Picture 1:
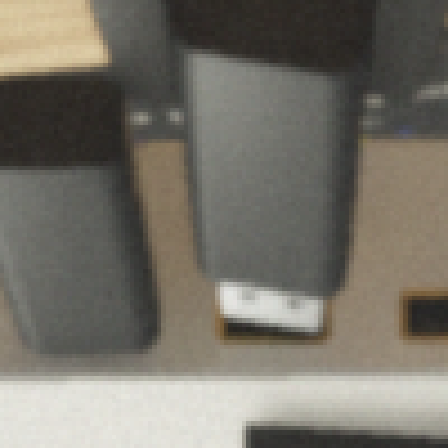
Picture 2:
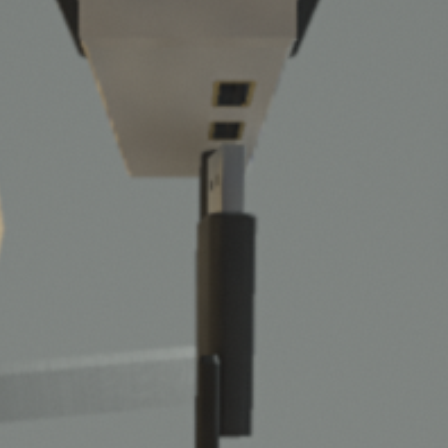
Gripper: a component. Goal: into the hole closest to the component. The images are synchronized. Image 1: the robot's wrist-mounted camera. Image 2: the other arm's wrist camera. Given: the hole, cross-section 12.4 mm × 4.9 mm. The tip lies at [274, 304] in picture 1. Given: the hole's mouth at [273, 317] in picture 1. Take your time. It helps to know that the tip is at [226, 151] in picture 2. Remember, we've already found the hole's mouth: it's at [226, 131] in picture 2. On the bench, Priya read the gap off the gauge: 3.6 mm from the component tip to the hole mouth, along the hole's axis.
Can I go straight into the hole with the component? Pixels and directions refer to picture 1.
No. Twist the component 10 degrees counterclockwise, as seen from its rear end. Then guide it straight in.

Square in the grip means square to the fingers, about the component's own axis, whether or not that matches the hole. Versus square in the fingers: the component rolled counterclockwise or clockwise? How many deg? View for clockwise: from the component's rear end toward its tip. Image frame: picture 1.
10 degrees clockwise
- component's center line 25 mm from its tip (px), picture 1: [273, 192]
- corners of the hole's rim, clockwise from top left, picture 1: [222, 298], [323, 297], [324, 337], [223, 338]
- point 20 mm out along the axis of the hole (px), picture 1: [272, 234]
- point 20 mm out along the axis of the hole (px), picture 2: [225, 242]
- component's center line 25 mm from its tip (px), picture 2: [224, 288]
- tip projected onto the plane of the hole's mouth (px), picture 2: [226, 131]
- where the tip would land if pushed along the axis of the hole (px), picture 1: [274, 317]

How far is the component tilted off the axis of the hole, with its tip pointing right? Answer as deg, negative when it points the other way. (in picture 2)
0

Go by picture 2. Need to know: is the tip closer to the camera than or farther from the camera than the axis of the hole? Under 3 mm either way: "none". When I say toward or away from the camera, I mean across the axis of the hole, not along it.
none
